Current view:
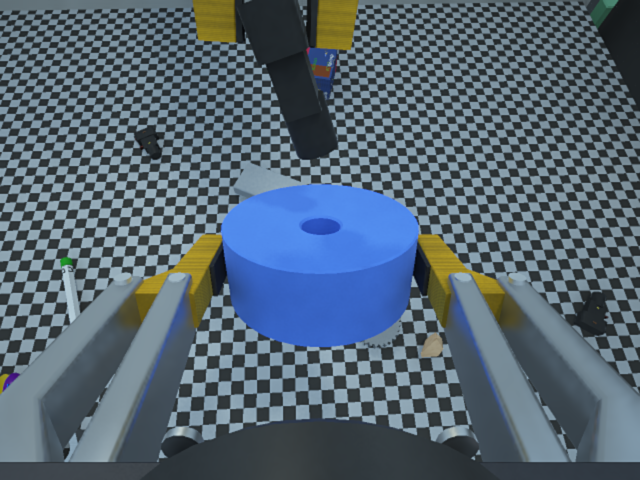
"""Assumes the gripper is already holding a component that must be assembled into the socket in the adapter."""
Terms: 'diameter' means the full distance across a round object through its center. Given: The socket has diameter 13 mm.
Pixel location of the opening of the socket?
(320, 224)
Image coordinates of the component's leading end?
(318, 150)
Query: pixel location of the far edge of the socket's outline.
(320, 216)
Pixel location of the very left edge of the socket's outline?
(301, 224)
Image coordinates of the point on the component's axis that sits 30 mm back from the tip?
(282, 42)
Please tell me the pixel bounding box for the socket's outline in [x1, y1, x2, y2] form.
[301, 216, 340, 233]
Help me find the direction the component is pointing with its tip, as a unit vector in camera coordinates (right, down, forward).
[0.30, 0.80, 0.51]
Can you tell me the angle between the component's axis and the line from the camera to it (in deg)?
72°
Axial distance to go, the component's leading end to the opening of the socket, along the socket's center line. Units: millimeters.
25.2 mm
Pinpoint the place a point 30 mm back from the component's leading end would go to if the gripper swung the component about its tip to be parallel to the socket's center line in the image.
(317, 35)
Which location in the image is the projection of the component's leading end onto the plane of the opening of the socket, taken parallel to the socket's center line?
(318, 226)
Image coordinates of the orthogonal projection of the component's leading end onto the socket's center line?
(321, 149)
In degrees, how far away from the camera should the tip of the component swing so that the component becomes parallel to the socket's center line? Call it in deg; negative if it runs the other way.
-4
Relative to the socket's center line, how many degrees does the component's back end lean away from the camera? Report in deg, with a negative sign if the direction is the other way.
-4
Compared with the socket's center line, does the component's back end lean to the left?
yes
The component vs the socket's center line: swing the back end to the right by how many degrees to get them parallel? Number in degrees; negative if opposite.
18
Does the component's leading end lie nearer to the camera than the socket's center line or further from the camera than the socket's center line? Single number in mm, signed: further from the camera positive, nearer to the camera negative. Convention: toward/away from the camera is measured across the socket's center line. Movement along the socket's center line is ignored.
-1.5
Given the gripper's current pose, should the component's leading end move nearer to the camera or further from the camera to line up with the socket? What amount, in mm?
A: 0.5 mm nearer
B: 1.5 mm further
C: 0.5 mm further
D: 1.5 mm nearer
B
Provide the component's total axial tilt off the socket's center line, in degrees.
18°
